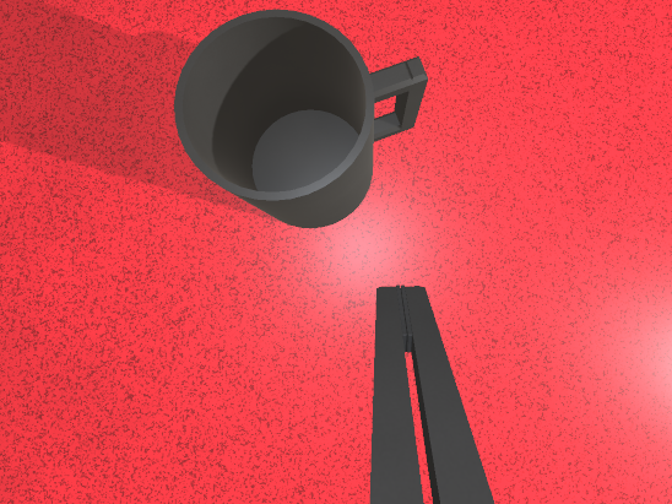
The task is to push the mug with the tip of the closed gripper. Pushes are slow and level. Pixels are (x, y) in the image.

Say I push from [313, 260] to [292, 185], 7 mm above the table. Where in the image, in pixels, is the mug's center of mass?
[309, 143]

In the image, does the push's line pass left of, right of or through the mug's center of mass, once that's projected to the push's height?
Left of it

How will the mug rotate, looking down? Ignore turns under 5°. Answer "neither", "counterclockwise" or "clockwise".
clockwise
